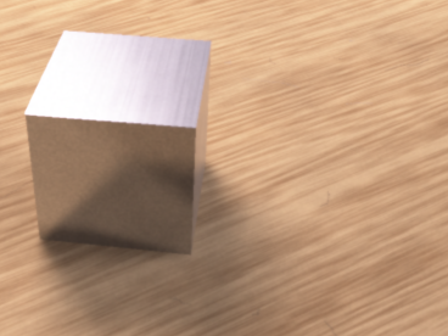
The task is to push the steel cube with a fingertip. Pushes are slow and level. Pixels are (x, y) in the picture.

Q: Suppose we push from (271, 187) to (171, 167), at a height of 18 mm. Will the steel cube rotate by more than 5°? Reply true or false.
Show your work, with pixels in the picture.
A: In the picture, it goes mostly left.
The center of mass is at (125, 139). Projected to the push's height, it's at (126, 159).
The push's line passes through the center of mass.
Pushing left, through the center of mass, slides it with almost no turn.
Answer: false
